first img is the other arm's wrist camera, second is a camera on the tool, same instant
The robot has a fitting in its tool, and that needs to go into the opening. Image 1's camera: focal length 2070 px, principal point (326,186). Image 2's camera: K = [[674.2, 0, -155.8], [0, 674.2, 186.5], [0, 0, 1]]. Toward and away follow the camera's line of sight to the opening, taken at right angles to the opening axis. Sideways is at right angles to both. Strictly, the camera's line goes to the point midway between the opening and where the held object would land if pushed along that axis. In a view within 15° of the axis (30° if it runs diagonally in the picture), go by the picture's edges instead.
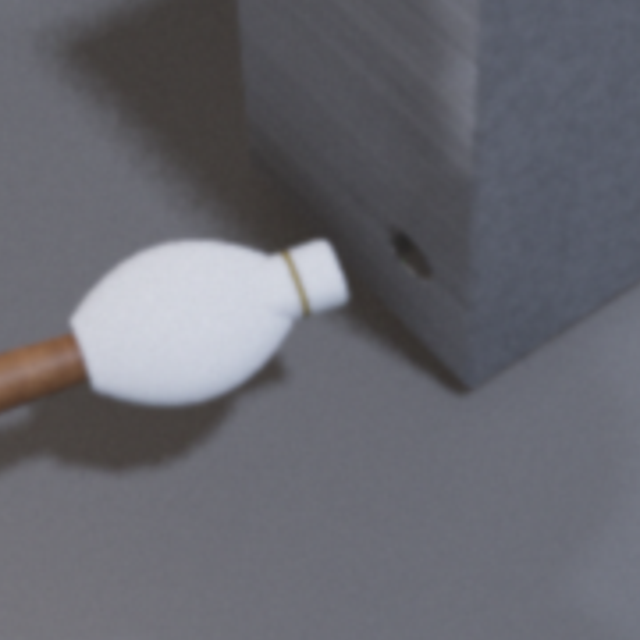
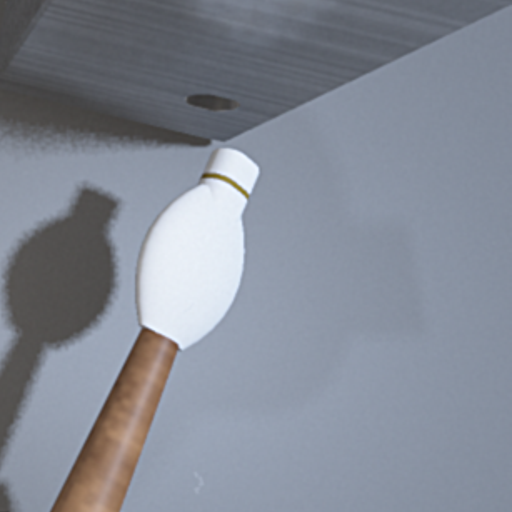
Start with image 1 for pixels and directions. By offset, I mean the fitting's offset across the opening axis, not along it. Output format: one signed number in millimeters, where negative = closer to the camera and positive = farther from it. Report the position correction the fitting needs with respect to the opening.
5.1

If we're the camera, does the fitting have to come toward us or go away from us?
away from us

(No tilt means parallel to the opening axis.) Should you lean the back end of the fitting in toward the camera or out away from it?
toward

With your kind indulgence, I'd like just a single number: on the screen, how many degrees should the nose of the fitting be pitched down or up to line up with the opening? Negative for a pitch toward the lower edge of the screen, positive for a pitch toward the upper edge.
+13°

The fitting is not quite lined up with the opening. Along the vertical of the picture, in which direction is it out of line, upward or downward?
Upward

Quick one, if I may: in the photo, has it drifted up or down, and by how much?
Up, 2.2 mm
